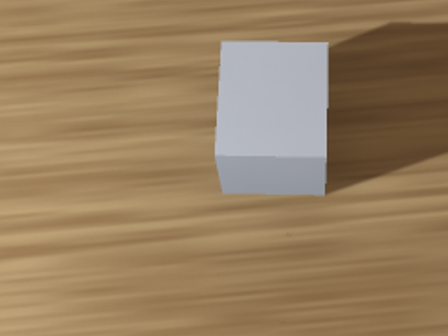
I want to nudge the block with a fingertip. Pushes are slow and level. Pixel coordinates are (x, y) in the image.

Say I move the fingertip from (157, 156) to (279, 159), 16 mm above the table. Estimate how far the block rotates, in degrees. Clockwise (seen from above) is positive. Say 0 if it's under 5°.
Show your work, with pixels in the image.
In the image, it goes mostly right.
The center of mass is at (274, 119).
The push's line passes below the center of mass.
Pushing right, below the center of mass, turns it counterclockwise.
Answer: -47
